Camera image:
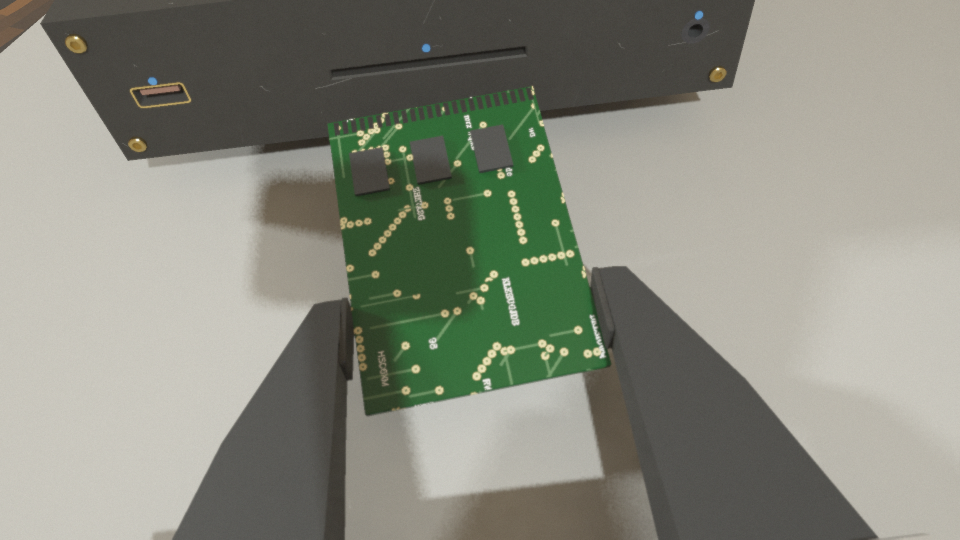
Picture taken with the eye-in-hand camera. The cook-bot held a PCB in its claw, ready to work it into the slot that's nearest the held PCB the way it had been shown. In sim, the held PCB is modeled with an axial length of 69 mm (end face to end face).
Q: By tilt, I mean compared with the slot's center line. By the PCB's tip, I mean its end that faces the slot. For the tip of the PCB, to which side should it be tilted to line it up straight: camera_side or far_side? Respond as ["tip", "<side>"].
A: ["tip", "far_side"]
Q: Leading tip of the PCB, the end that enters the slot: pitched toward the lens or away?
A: Toward the lens
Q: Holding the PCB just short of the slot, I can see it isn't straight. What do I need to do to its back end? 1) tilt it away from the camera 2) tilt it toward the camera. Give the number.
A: 2
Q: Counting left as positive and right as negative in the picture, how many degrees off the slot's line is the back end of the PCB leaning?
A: -6°
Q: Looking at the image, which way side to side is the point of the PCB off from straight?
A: Left
